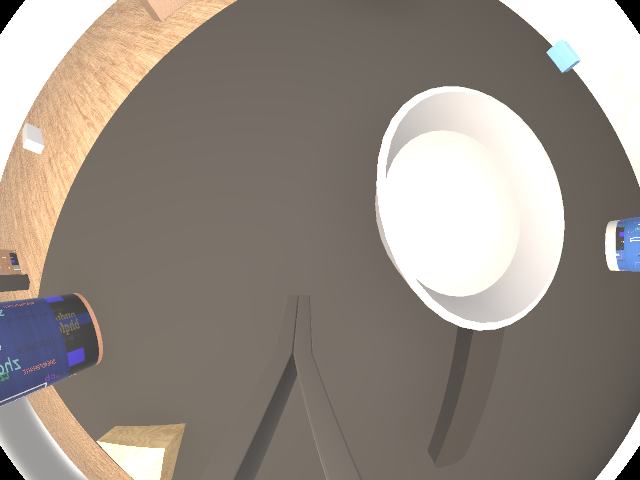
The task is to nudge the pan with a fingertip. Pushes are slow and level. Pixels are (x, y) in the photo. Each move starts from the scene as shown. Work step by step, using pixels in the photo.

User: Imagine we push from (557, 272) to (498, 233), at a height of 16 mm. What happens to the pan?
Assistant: Center of mass: (473, 221)
The line of the push goes through the center of mass.
That leaves almost no lever to turn it.
Answer: It slides along with almost no turn.

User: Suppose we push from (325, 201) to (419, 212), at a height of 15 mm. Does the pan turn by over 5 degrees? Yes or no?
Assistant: Center of mass: (473, 221)
The line of the push goes through the center of mass.
That leaves almost no lever to turn it.
Answer: No

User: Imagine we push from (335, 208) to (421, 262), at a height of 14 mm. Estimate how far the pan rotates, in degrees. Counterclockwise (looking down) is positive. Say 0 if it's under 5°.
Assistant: Center of mass: (473, 221)
Looking along the push, its line passes 35 mm right of the center of mass.
Pushing on the right turns it counterclockwise.
Answer: 19

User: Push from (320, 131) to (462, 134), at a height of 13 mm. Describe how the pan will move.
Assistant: Center of mass: (473, 221)
Looking along the push, its line passes 52 mm left of the center of mass.
Pushing on the left turns it clockwise.
Answer: It slides, and turns clockwise by about 30° (seen from above).

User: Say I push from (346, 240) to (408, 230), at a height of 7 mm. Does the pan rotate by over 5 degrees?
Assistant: Center of mass: (473, 221)
Looking along the push, its line passes 2 mm left of the center of mass.
That leaves almost no lever to turn it.
Answer: No
